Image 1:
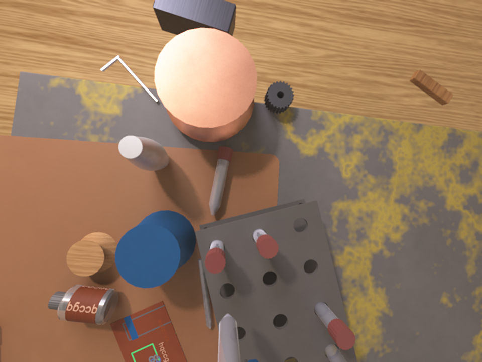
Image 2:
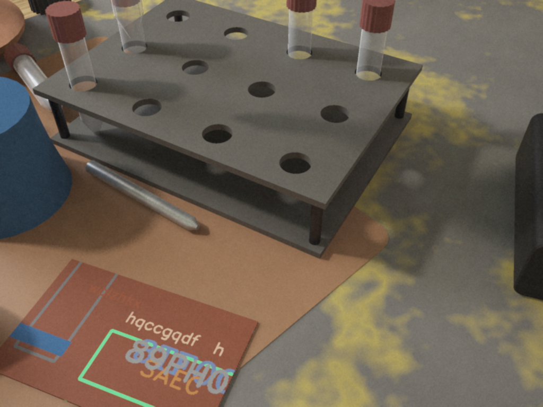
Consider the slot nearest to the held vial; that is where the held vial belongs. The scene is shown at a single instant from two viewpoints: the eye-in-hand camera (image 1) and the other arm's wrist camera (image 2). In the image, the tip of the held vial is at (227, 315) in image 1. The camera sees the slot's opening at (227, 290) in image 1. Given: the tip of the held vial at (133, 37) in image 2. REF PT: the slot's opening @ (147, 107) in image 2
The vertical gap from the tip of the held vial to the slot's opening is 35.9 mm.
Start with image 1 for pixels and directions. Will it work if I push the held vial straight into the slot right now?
Yes. It's lined up and straight, so slide it straight in.
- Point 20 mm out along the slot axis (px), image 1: (227, 303)
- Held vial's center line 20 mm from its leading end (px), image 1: (228, 335)
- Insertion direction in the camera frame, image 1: [-0.08, 0.04, 1.00]
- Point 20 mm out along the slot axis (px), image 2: (139, 69)
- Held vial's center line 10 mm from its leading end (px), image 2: (129, 14)
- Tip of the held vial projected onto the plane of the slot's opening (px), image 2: (146, 107)
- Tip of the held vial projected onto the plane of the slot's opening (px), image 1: (227, 291)
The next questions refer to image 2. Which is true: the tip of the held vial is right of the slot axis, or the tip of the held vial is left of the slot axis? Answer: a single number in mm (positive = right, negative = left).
0
